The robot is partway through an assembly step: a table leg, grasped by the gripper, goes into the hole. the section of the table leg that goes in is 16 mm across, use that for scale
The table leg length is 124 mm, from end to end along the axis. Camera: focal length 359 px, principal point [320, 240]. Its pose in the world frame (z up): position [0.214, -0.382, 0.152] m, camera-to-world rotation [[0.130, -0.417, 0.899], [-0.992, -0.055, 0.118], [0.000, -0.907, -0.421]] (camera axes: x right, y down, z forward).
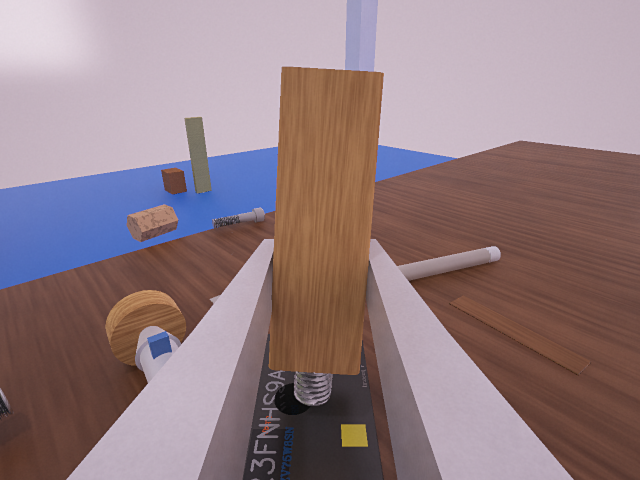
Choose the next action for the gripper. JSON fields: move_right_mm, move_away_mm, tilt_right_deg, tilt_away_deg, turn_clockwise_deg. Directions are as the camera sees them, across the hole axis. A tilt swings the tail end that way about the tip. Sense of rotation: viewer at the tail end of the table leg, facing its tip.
{"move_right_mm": -7.9, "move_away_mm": -0.6, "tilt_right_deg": -4, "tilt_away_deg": -9, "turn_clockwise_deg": 0}

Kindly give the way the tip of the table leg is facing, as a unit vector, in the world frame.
[-0.16, 0.04, -0.99]

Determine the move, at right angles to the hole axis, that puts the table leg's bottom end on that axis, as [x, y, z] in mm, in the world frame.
[-2.1, 7.6, 0.0]

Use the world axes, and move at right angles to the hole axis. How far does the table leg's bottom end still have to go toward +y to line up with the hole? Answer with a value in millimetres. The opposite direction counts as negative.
7.6

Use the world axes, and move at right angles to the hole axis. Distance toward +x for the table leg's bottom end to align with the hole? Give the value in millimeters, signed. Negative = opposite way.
-2.1

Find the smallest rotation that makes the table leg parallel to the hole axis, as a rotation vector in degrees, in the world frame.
[-2, -9, 0]
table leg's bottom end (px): [312, 393]
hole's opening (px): [293, 398]
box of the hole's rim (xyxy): [274, 383, 313, 415]
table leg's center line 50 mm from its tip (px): [319, 284]
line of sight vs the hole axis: 41°
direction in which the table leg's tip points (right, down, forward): [-0.06, 0.96, 0.28]
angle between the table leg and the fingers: 99°
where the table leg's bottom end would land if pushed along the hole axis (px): [312, 396]
